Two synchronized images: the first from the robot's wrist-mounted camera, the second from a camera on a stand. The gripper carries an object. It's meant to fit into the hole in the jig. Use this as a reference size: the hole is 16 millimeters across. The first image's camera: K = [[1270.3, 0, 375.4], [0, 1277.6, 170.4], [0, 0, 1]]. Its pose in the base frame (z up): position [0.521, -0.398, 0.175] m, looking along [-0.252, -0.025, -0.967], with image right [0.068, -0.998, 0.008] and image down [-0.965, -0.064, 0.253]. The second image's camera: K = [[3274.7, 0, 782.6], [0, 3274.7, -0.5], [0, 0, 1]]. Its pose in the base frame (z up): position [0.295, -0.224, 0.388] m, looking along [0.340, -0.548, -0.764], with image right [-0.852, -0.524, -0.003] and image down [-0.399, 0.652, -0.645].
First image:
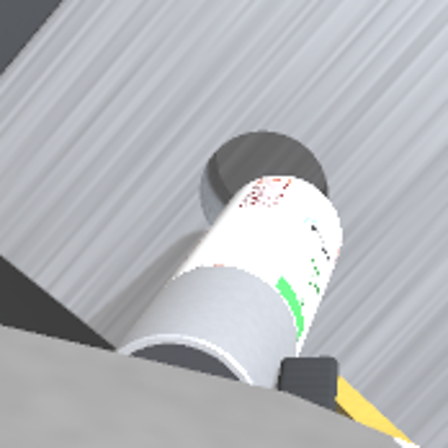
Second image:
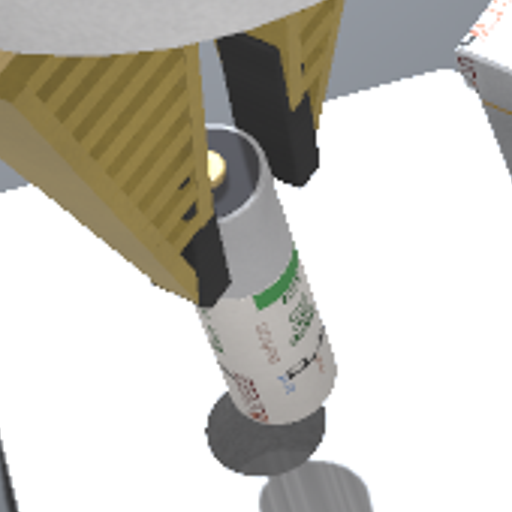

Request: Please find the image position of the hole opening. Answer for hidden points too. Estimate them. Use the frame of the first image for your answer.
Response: (263, 194)
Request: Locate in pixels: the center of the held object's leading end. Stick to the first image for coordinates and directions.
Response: (281, 233)
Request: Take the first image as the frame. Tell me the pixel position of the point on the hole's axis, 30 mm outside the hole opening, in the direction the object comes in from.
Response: (241, 274)
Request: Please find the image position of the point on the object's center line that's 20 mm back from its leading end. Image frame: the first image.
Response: (248, 291)
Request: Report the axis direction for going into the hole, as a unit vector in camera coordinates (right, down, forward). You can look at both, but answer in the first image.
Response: [-0.01, -0.25, 0.97]
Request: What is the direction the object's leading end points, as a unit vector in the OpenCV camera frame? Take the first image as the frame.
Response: [0.10, -0.25, 0.96]
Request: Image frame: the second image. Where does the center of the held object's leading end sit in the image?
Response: (283, 376)
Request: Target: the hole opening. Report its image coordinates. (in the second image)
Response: (266, 425)
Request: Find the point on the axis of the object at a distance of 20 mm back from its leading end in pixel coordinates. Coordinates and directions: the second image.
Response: (254, 300)
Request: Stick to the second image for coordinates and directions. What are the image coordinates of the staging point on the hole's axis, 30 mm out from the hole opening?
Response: (236, 294)
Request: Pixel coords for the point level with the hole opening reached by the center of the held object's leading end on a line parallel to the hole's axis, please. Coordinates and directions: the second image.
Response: (291, 416)
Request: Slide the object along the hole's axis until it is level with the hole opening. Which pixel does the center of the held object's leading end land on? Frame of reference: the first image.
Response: (286, 211)
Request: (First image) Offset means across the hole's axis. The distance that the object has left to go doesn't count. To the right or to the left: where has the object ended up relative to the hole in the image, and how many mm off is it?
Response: To the right, 3.2 mm
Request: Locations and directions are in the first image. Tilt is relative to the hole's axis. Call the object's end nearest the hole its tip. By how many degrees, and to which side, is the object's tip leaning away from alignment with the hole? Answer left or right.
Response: 6 degrees, right
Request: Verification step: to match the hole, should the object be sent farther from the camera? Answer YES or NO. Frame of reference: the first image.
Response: NO
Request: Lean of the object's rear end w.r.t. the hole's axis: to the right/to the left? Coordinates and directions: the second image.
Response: Left
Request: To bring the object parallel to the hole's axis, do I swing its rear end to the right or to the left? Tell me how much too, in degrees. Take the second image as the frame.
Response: 4° right
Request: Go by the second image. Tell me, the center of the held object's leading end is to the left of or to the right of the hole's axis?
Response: Right
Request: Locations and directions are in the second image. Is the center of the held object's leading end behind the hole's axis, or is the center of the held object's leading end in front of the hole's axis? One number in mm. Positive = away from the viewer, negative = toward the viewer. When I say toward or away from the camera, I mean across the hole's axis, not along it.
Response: 0.5
